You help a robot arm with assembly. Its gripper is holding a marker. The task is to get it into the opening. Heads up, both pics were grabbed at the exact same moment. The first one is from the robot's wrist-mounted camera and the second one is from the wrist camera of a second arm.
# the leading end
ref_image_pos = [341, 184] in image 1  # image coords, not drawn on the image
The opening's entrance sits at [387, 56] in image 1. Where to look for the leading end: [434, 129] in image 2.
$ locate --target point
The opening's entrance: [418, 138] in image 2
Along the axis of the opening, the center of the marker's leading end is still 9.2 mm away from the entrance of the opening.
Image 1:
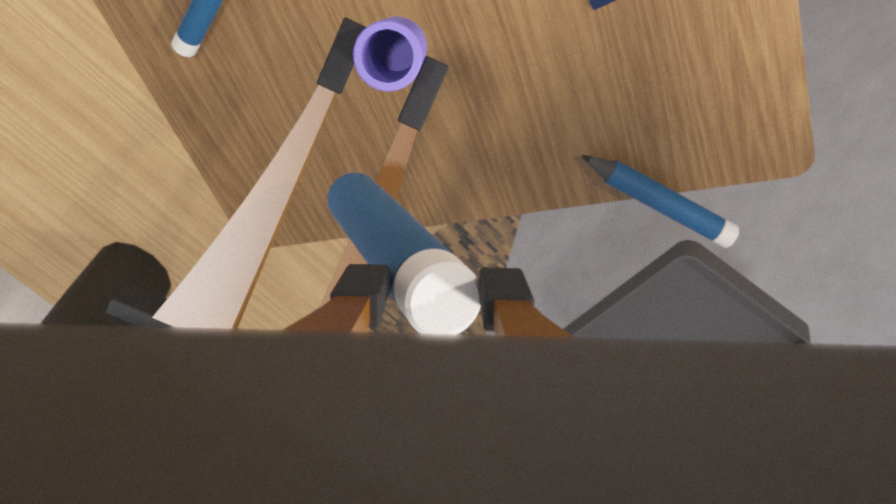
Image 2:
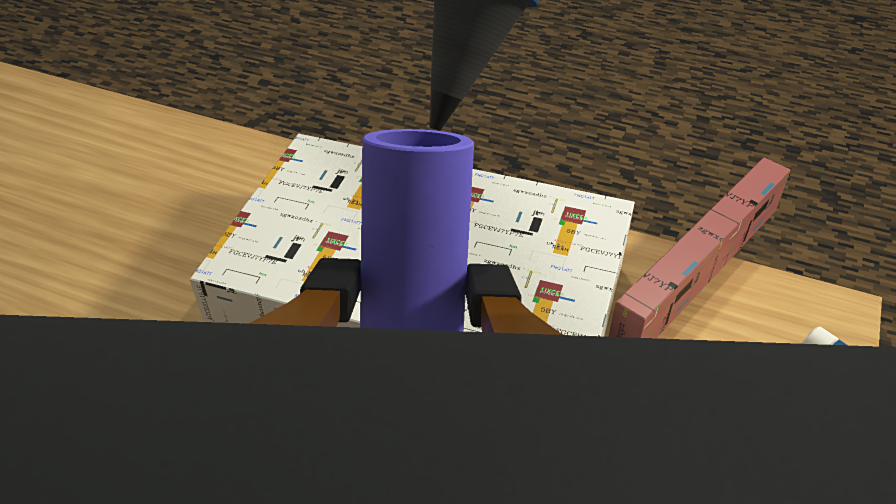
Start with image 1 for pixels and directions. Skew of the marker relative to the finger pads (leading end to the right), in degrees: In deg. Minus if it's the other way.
-18
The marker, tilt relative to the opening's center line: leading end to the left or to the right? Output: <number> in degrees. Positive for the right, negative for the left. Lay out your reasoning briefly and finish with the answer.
Leading end at [341, 184]
50 mm back along its center line: [375, 223]
If it were straight, that would be at [316, 225]
The difference has a component of 57.7 px to the right
At about 3.73 px/mm, that's 57.7 / 3.73 = 15.5 mm
Its rear end leans asin(15.5 / 50) = 18° that way, so its leading end points to the left
Final answer: -18
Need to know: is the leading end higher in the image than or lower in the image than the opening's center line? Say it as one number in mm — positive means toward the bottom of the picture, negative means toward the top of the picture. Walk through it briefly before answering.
Leading end at [341, 184], opening at [387, 56]
Gap along the axis ≈ 9.2 mm
Pushed straight in, it lands at [344, 178]
Its miss has a component of 122.0 px toward the bottom of the picture
Scale that way ≈ 3.06 px/mm
Offset = 122.0 / 3.06 = 39.9 mm
Final answer: +39.9
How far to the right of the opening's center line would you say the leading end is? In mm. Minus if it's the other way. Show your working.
Leading end at [341, 184], opening at [387, 56]
Gap along the axis ≈ 9.2 mm
Pushed straight in, it lands at [344, 178]
Its miss has a component of 46.3 px to the left
Scale that way ≈ 3.05 px/mm
Offset = 46.3 / 3.05 = 15.2 mm
Final answer: -15.2
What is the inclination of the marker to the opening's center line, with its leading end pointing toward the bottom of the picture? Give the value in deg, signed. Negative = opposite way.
0
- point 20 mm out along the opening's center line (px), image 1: [382, 61]
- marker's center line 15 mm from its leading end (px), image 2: [468, 28]
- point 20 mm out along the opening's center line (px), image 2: [422, 34]
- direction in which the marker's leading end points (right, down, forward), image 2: [-0.32, 0.93, 0.16]
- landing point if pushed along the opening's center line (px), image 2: [432, 190]
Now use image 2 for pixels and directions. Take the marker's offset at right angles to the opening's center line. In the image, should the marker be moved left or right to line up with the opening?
Left
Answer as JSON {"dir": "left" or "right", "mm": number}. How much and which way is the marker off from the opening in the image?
{"dir": "right", "mm": 2.7}
